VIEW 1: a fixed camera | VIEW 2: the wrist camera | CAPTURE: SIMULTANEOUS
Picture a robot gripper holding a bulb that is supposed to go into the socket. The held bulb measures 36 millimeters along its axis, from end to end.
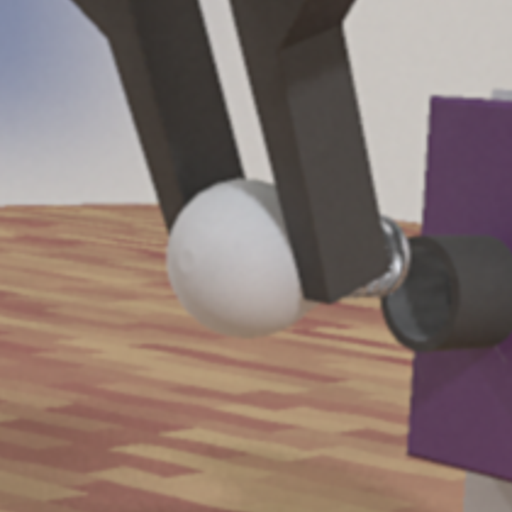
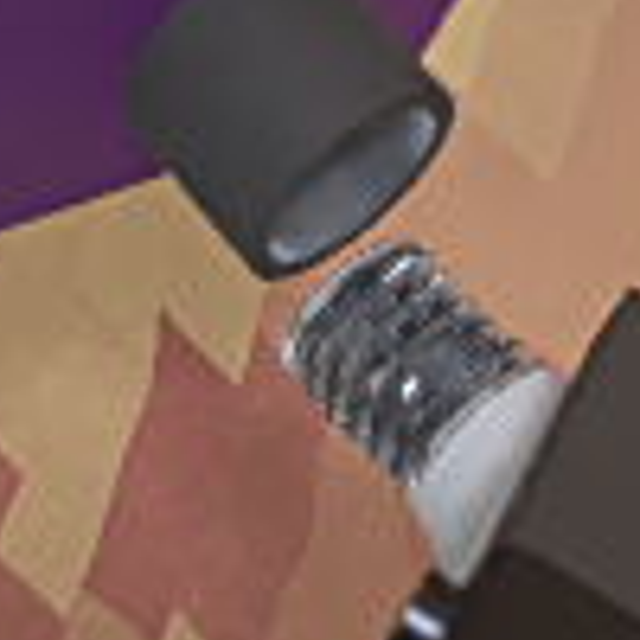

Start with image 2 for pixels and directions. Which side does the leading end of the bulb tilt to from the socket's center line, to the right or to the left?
Left

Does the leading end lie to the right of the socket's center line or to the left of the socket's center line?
Left

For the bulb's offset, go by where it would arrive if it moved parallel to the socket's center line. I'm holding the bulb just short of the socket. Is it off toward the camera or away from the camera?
It's off toward the camera.
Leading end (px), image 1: x=381, y=255
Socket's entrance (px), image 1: x=418, y=293
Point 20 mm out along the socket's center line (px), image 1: x=312, y=297
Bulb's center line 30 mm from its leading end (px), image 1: x=220, y=259
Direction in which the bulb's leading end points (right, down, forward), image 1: [0.65, -0.05, 0.76]
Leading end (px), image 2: x=348, y=301
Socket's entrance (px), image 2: x=352, y=186
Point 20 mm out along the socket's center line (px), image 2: x=569, y=424
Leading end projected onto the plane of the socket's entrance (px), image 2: x=283, y=227
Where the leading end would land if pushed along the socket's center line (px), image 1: x=413, y=254

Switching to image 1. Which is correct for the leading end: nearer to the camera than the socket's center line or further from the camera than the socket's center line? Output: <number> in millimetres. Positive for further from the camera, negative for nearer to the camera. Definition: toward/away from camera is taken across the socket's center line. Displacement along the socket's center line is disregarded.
0.9

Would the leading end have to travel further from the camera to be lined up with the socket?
No
